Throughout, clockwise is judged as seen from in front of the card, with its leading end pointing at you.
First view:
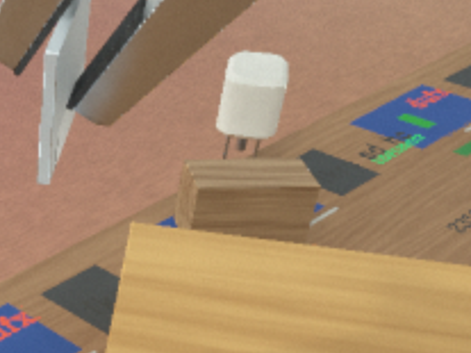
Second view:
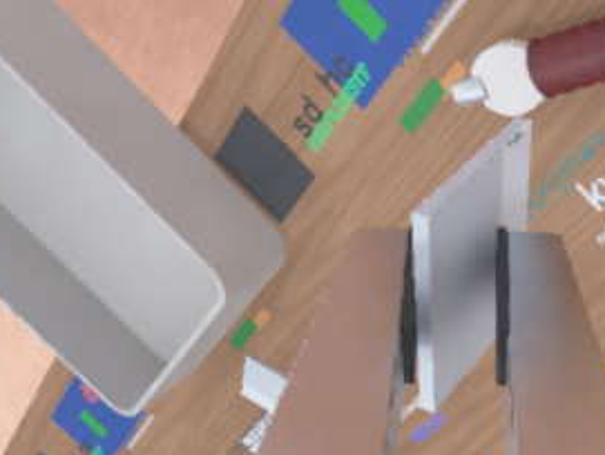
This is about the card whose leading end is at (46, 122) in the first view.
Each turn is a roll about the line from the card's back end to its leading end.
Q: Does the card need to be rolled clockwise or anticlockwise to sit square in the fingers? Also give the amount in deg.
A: 30° clockwise
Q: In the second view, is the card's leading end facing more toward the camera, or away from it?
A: Away
